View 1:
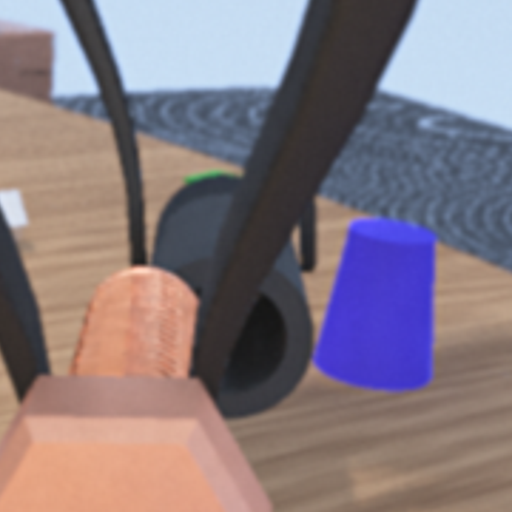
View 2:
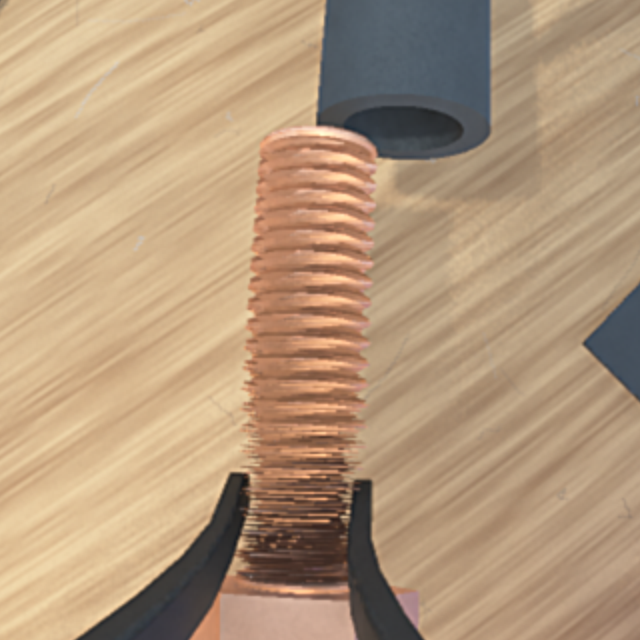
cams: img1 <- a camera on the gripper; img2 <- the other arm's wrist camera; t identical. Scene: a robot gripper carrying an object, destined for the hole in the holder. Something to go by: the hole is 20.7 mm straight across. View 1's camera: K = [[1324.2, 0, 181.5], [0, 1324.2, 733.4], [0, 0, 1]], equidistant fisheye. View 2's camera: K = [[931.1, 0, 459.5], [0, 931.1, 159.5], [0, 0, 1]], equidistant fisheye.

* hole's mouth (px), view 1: (226, 339)
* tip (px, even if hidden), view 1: (144, 322)
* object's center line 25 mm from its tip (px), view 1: (137, 372)
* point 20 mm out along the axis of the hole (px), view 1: (228, 378)
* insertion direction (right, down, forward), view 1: [0.02, -0.58, 0.82]
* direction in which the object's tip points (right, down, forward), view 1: [0.02, -0.58, 0.82]
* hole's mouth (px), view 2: (403, 129)
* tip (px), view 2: (318, 146)
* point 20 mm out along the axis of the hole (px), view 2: (399, 243)
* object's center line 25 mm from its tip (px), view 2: (309, 296)
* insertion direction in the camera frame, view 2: [0.01, -0.94, 0.35]
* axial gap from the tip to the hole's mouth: 5.2 mm
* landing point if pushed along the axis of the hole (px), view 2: (321, 117)
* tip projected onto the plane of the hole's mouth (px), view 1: (146, 313)
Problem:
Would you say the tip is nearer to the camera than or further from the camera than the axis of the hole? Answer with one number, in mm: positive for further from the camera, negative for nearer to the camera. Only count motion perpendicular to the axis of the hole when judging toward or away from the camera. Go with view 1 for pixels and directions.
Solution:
-3.9
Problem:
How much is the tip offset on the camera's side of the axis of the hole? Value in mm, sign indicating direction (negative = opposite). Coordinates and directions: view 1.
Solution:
+3.9
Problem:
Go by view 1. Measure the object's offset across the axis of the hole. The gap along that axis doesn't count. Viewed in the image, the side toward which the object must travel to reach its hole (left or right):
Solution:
Right
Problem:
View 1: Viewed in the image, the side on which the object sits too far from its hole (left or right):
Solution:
Left
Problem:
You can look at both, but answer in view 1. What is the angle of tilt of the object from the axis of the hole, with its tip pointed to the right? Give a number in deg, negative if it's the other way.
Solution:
0.0
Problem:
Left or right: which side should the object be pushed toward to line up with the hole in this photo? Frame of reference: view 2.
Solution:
right
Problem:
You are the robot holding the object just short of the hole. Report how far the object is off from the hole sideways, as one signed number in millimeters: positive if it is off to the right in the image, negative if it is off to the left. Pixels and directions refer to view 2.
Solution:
-13.9 mm
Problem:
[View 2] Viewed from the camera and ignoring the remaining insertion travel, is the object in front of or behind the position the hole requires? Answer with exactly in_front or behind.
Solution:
in_front
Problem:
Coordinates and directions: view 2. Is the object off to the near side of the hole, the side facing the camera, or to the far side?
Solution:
near
